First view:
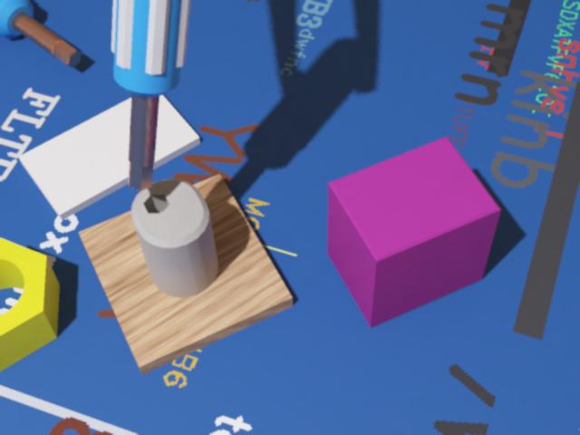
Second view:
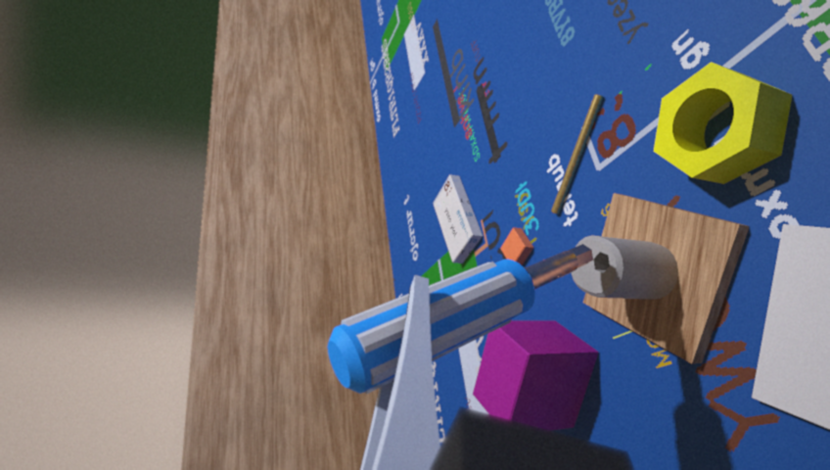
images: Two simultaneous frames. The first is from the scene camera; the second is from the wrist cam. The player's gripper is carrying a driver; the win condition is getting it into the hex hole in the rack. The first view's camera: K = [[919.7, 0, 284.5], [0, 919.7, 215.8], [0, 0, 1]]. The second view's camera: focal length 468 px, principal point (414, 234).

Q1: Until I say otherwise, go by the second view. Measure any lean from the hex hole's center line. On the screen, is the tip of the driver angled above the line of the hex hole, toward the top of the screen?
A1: Yes

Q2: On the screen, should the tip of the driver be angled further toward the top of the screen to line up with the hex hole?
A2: No

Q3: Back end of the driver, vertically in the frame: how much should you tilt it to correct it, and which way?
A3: 20°, up

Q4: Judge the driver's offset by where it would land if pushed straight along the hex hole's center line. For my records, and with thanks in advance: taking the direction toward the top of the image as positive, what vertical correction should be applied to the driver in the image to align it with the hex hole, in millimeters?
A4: -3.0 mm

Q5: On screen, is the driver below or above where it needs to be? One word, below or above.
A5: above

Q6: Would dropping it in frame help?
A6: Yes

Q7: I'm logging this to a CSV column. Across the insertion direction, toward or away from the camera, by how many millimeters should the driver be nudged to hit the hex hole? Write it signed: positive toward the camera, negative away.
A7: -2.3

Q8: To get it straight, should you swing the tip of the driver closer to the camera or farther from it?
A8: closer

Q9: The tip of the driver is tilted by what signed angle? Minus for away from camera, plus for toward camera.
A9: -7°

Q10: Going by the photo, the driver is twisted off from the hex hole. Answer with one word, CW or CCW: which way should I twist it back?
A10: CCW

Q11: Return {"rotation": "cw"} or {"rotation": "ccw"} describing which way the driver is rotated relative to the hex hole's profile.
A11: {"rotation": "cw"}
